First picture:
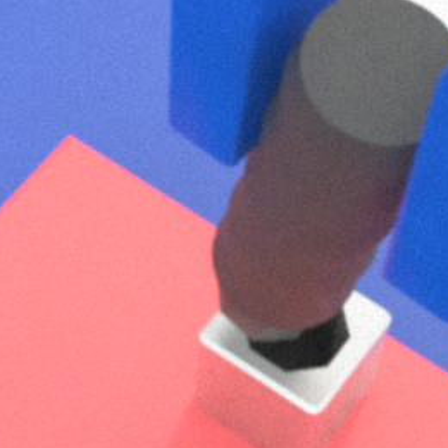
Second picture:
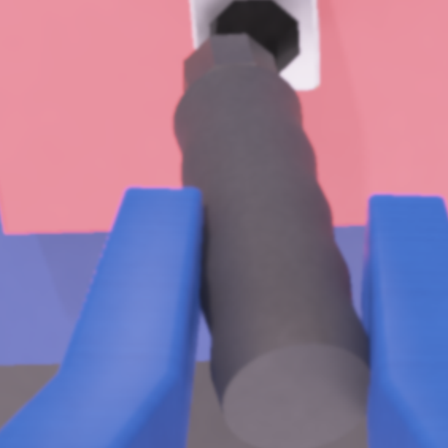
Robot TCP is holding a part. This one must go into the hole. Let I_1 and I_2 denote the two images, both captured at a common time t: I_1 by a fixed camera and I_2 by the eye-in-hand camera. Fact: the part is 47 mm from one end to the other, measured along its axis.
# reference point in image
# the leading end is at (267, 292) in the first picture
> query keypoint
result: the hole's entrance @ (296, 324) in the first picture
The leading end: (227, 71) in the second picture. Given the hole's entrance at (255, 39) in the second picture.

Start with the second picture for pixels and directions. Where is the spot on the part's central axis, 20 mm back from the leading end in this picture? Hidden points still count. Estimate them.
(252, 188)

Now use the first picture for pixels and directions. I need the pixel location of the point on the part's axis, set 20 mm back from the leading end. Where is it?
(310, 210)

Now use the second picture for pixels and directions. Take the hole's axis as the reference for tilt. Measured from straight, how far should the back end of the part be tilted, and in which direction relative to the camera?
4°, toward the camera

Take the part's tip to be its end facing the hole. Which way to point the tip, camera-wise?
Away from the camera.

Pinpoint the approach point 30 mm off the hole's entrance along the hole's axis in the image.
(241, 192)

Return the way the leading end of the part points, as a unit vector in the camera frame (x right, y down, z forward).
[-0.15, -0.61, 0.78]

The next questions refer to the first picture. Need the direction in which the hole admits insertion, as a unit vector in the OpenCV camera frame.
[-0.05, 0.58, 0.81]

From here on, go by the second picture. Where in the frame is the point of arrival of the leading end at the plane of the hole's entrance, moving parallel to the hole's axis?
(229, 51)

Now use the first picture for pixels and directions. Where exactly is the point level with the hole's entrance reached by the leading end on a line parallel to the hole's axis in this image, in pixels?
(263, 318)

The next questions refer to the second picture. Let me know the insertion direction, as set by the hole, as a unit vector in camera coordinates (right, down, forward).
[0.02, -0.54, 0.84]

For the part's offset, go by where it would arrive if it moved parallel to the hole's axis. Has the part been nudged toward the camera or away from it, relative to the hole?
Away from it

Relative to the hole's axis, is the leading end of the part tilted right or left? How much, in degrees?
11° left

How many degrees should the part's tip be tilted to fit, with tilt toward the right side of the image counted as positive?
11°

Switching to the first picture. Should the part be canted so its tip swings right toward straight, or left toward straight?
Right

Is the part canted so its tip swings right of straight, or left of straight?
Left
